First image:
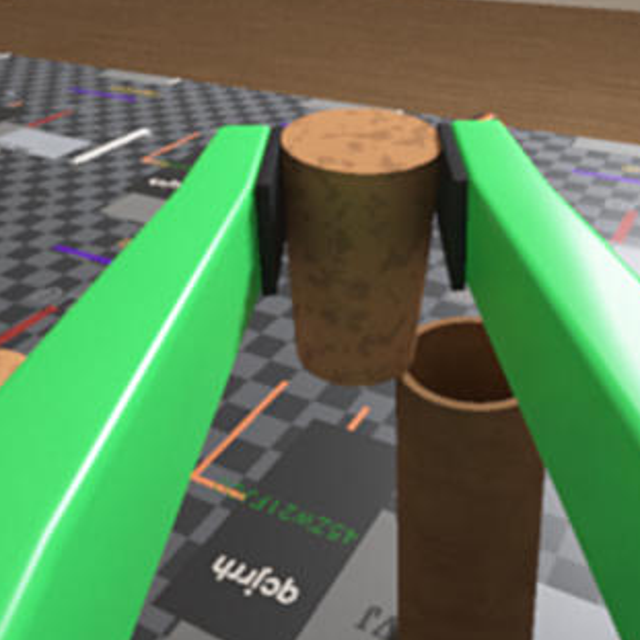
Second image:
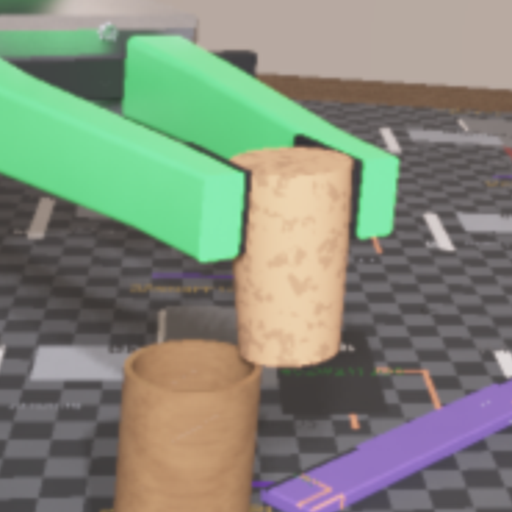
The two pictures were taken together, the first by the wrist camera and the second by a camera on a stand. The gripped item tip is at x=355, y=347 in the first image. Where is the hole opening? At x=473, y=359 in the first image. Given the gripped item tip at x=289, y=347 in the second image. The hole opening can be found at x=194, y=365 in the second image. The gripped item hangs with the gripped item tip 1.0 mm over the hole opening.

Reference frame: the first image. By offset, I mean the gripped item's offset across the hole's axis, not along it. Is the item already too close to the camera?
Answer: No

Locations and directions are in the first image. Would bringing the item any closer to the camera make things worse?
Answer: No

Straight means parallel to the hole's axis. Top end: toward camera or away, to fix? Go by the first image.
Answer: away

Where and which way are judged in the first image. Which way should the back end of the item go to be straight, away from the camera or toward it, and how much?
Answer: Away from the camera, 3 degrees.

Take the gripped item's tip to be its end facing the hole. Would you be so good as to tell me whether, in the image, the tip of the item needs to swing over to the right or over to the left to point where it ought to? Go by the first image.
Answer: It needs to swing 3° over to the right.

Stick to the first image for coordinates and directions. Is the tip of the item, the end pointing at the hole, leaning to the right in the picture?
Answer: No
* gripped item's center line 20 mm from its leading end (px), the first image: x=358, y=247
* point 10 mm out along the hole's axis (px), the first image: x=474, y=308
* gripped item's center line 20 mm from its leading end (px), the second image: x=290, y=254
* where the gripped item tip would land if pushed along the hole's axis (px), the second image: x=289, y=352
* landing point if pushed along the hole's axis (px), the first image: x=355, y=352

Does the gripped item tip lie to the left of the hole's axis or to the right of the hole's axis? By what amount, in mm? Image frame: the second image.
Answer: 18.4 mm right

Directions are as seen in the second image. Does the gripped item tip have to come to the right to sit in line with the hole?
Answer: no

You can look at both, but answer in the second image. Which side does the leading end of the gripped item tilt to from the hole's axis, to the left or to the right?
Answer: right

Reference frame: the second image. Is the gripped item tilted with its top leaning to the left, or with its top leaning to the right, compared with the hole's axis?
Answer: left
